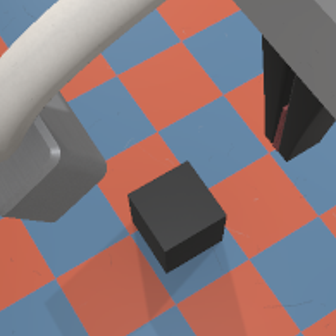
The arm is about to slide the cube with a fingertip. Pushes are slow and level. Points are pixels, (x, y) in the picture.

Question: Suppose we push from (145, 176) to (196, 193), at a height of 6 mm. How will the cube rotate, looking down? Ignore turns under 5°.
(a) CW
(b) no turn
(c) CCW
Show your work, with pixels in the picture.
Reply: In the picture, it goes mostly right.
The center of mass is at (176, 218). Projected to the push's height, it's at (176, 226).
The push's line passes above the center of mass.
Pushing right, above the center of mass, turns it clockwise.
Answer: a
